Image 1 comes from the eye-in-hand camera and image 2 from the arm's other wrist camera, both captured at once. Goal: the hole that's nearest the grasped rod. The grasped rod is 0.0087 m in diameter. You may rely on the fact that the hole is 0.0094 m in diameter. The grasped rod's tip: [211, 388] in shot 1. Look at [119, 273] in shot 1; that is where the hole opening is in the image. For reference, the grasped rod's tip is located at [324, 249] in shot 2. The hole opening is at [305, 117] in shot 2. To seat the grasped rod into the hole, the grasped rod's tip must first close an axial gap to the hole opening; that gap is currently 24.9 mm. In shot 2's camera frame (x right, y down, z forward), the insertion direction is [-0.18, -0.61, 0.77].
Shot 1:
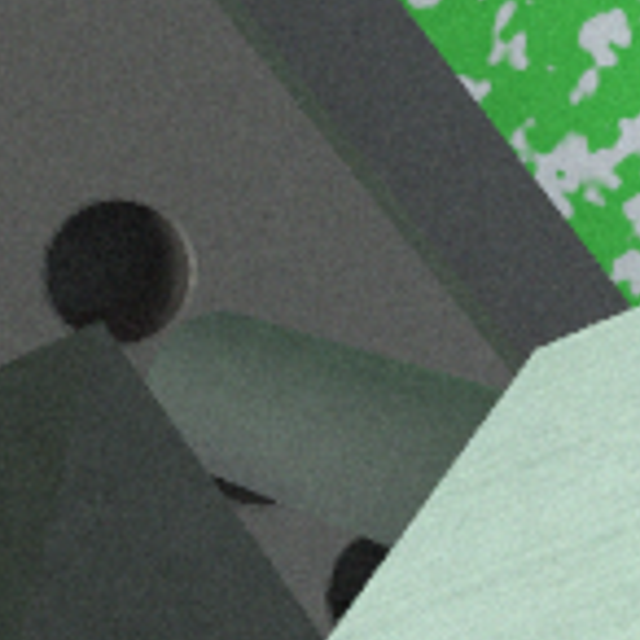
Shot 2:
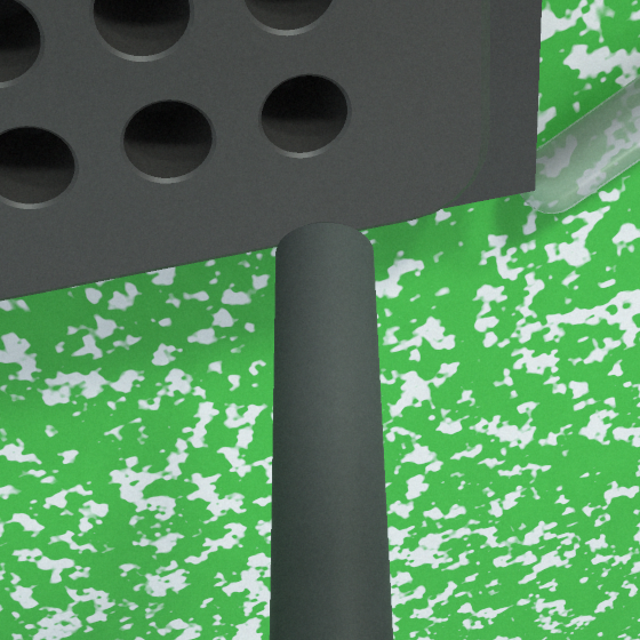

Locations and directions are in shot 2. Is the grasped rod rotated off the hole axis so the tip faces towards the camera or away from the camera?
towards

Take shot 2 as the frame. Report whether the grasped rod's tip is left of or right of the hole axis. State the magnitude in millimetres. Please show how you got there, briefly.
Tip at [324, 249], hole at [305, 117]
Gap along the axis ≈ 24.9 mm
Pushed straight in, it lands at [277, 111]
Its miss has a component of 24.6 px left
Scale that way ≈ 9.44 px/mm
Offset = 24.6 / 9.44 = 2.6 mm
Final answer: left, 2.6 mm

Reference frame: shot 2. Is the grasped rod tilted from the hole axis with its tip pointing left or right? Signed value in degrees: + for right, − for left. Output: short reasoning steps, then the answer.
Tip at [324, 249]
30 mm back along its center line: [329, 566]
If it were straight, that would be at [412, 504]
The difference has a component of 102.3 px left
At about 14.07 px/mm, that's 102.3 / 14.07 = 7.3 mm
Its tail end leans asin(7.3 / 30) = 14° that way, so its tip points right
Final answer: 14

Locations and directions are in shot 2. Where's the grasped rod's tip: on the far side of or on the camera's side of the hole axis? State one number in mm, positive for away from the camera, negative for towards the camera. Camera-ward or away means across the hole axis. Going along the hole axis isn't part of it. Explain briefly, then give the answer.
Tip at [324, 249], hole at [305, 117]
Gap along the axis ≈ 24.9 mm
Pushed straight in, it lands at [277, 111]
Its miss has a component of 15.1 px towards the camera
Scale that way ≈ 8.13 px/mm
Offset = 15.1 / 8.13 = 1.9 mm
Final answer: -1.9

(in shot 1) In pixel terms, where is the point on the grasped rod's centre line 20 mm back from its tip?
[417, 460]

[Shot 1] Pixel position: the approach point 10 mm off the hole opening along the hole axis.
[147, 295]

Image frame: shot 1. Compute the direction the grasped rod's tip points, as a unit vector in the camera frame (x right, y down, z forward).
[-0.58, -0.22, 0.78]

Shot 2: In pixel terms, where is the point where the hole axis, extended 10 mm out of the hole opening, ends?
[324, 166]

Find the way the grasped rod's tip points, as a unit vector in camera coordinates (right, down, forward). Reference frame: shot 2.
[0.00, -0.79, 0.61]

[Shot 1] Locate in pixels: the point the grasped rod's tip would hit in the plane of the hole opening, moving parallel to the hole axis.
[133, 320]

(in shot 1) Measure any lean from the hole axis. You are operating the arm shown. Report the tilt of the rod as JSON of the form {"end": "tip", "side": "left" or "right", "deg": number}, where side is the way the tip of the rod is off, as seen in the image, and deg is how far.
{"end": "tip", "side": "left", "deg": 17}
